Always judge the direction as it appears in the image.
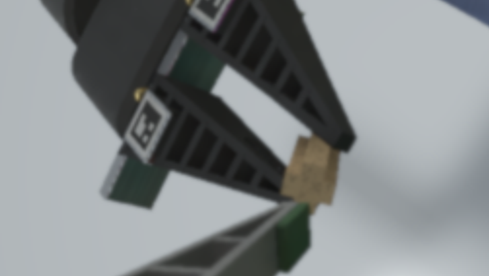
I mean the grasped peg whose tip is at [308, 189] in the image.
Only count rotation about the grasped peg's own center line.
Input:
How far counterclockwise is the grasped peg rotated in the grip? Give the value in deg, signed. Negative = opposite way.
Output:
+15
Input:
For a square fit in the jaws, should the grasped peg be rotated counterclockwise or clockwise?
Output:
clockwise
